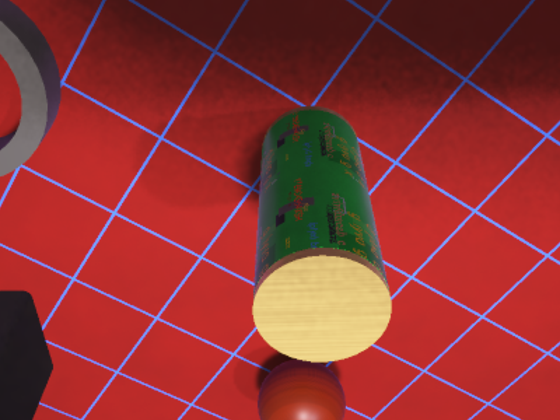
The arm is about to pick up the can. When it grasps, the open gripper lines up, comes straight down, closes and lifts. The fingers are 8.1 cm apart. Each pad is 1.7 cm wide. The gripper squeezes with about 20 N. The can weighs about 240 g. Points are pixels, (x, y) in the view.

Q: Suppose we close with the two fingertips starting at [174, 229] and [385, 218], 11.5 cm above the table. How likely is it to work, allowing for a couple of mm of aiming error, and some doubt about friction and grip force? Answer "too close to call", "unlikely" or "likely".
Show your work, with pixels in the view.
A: Way in: clear.
The fingers overlap it by 1.9 cm from their tips.
They only catch its edge, so the first finger pushes it aside.
Answer: unlikely
